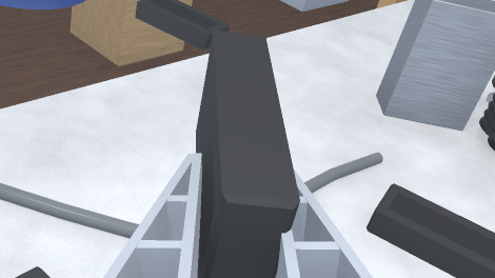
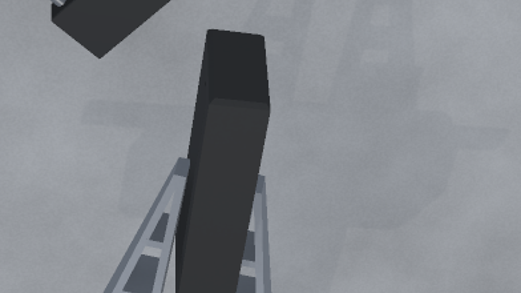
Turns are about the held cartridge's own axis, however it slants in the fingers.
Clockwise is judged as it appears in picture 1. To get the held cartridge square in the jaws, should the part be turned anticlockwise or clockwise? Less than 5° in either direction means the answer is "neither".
Anticlockwise
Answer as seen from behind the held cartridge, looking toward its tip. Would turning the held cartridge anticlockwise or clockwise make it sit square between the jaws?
Anticlockwise
